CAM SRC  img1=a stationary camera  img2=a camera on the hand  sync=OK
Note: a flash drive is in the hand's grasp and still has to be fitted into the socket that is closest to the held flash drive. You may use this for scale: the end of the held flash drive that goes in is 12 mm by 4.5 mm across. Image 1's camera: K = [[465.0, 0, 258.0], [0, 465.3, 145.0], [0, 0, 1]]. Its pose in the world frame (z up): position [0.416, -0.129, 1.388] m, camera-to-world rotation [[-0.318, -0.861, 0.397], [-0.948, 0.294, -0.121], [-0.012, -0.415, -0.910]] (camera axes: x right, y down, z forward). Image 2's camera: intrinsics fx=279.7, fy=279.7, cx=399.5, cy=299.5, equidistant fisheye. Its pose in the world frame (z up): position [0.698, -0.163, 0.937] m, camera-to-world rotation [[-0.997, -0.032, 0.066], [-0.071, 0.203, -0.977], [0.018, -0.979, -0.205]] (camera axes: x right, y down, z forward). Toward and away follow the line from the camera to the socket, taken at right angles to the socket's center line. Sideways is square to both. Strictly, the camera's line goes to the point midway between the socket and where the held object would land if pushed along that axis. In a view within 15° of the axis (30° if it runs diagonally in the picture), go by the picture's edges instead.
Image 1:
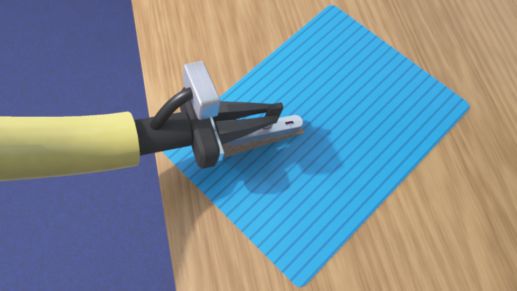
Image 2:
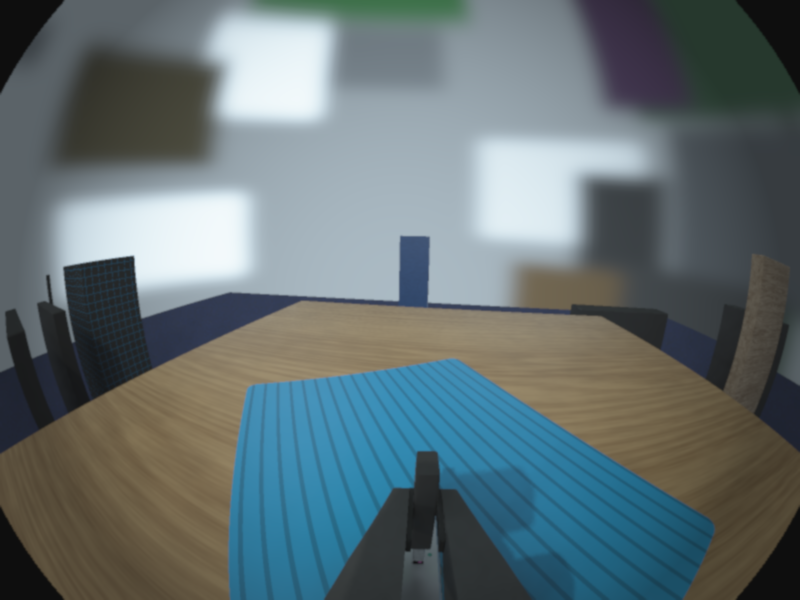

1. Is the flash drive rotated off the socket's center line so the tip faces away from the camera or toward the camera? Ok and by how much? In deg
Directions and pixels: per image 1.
0.0°

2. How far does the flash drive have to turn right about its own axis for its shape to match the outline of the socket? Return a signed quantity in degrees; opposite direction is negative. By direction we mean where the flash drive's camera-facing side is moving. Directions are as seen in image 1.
0.0
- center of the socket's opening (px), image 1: (267, 127)
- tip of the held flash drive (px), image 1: (267, 126)
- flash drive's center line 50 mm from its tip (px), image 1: (276, 106)
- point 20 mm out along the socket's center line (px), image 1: (270, 119)
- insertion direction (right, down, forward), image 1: [-0.20, 0.47, 0.86]
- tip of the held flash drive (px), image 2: (418, 551)
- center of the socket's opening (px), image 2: (418, 554)
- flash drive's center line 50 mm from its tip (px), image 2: (427, 468)
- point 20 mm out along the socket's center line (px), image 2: (421, 527)
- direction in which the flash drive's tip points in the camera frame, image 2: [-0.04, 1.00, -0.02]
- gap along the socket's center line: 0.002 m
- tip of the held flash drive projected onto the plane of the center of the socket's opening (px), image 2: (418, 554)
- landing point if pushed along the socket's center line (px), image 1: (267, 127)

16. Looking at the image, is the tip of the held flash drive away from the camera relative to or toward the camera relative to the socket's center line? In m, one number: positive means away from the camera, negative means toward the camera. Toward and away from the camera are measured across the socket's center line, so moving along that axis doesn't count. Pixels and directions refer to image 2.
0.000

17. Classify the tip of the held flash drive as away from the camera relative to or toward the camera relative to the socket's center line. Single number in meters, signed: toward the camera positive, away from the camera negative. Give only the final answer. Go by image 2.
0.000
